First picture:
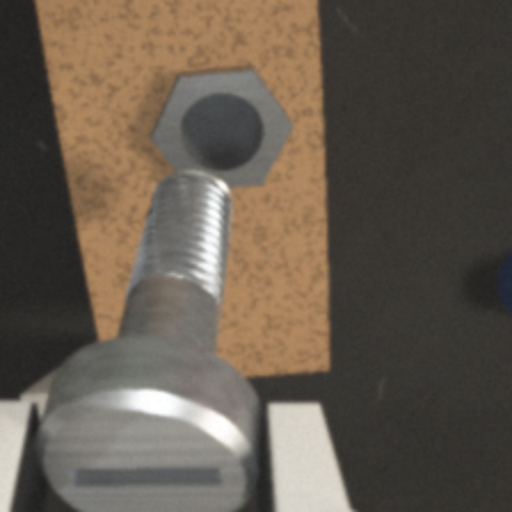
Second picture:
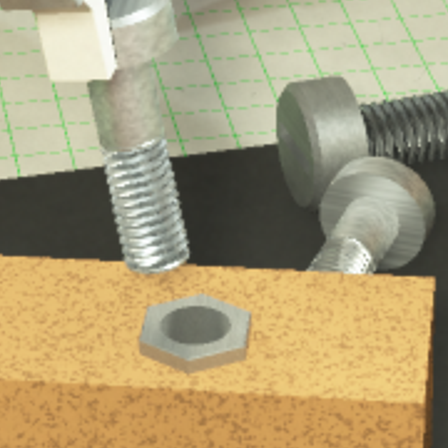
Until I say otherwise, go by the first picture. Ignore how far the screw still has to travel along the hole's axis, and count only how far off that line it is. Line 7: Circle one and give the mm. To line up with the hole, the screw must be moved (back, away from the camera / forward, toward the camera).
Forward, toward the camera, 10.0 mm
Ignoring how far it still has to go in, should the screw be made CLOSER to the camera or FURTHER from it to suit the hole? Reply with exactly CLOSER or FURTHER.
CLOSER
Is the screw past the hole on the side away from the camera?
Yes
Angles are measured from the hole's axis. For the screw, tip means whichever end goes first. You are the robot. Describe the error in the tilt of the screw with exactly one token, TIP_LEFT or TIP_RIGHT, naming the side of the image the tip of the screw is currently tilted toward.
TIP_RIGHT
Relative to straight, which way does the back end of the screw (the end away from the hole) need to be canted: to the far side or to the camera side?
Camera side
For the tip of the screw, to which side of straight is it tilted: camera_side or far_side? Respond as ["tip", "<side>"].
["tip", "camera_side"]
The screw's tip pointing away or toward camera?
toward
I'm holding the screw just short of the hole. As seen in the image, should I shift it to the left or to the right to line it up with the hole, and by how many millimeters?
To the right, 6.1 mm
